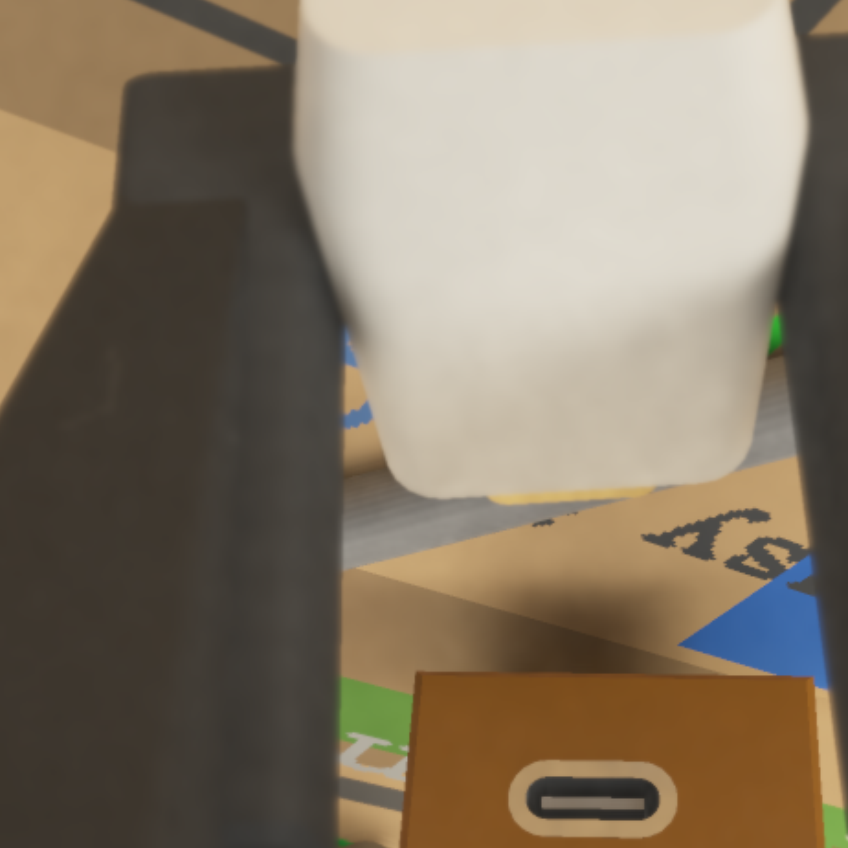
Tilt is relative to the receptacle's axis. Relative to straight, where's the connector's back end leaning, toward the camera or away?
It's leaning toward the camera.
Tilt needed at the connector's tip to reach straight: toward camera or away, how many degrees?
Toward, 8°
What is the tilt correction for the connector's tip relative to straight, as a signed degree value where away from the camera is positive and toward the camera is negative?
-8°
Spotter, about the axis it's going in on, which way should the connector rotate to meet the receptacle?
Clockwise
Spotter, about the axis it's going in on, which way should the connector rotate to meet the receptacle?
Clockwise
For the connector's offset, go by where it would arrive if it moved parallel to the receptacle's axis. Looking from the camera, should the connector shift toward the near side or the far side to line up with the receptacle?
Near side
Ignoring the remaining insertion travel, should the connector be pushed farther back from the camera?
No.
